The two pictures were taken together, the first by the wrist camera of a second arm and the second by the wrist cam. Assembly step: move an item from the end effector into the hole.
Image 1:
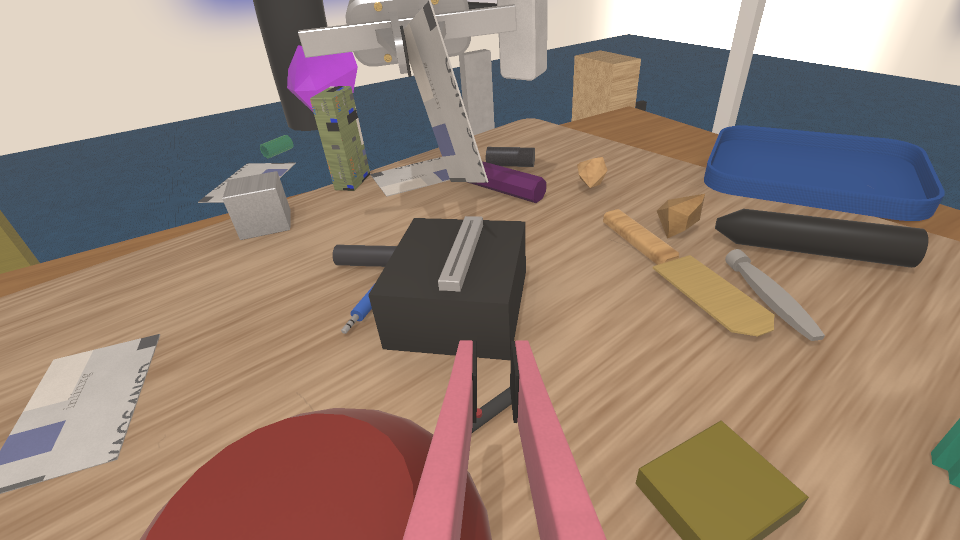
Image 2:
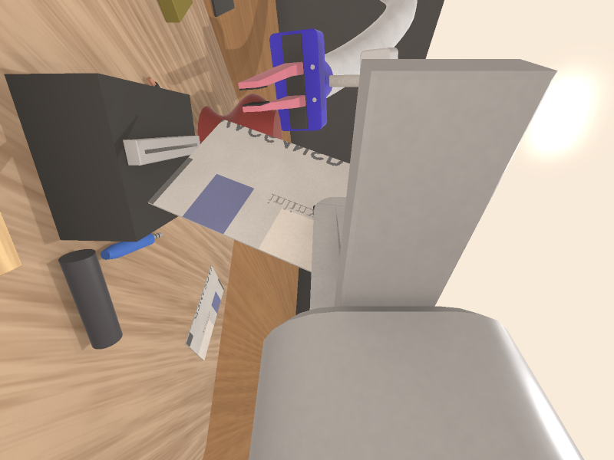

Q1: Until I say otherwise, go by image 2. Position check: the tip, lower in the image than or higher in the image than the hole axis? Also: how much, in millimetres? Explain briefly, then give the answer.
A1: Tip at (189, 156), hole at (175, 147)
Gap along the axis ≈ 22.0 mm
Pushed straight in, it lands at (140, 156)
Its miss has a component of 8.9 px down in the image
Scale that way ≈ 2.14 px/mm
Offset = 8.9 / 2.14 = 4.2 mm
So: 4.2 mm lower
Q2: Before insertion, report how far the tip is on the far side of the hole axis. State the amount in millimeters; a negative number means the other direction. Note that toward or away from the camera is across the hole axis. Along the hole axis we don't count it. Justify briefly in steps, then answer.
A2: Image 2: tip at (189, 156), hole at (175, 147)
Image 1: tip at (467, 182), hole at (462, 245)
Let g be the gap along the axis, d the offset away from image 2's camera, and s the offset downward in image 2
s ≈ 4.2 mm
In image 2 it looks 5.0 mm out along the axis: 0.88 g + 0.47 d - 0.01 s = 5.0
In image 1 it looks 34.9 mm out along the axis: 0.85 g - 0.5 d + 0.18 s = 34.9
Solving: g = 22.1 mm, d = -30.7 mm
So: -30.7
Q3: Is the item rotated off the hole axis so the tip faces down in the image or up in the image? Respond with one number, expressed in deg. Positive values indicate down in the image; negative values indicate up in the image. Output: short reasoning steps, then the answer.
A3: Tip at (189, 156)
50 mm back along its center line: (294, 197)
If it were straight, that would be at (304, 157)
The difference has a component of 37.7 px down in the image
At about 2.44 px/mm, that's 37.7 / 2.44 = 15.5 mm
Its back end leans asin(15.5 / 50) = 18° that way, so its tip points up in the image
So: -18
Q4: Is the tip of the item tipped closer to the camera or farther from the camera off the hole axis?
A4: farther
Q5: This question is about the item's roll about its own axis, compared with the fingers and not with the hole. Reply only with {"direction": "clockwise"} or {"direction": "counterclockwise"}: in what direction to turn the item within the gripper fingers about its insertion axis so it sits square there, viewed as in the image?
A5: {"direction": "clockwise"}
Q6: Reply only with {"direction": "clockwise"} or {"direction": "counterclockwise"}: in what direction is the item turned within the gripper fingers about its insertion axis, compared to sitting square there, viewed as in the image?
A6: {"direction": "counterclockwise"}
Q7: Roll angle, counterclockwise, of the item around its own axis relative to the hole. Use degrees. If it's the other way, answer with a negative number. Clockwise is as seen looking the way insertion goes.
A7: 38
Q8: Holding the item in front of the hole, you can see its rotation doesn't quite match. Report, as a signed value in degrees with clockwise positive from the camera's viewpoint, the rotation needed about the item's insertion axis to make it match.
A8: +38 degrees
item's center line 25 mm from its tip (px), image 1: (453, 138)
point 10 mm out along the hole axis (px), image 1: (460, 229)
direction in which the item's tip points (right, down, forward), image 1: [0.31, 0.90, 0.31]
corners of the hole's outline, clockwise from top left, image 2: (145, 149), (196, 143), (197, 146), (146, 154)
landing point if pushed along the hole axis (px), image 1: (471, 216)
